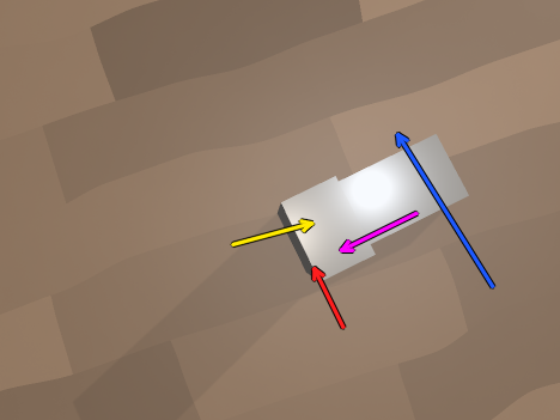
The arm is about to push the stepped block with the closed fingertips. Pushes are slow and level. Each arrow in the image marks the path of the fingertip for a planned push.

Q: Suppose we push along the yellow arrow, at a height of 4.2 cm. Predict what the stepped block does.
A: It slides along with almost no turn.
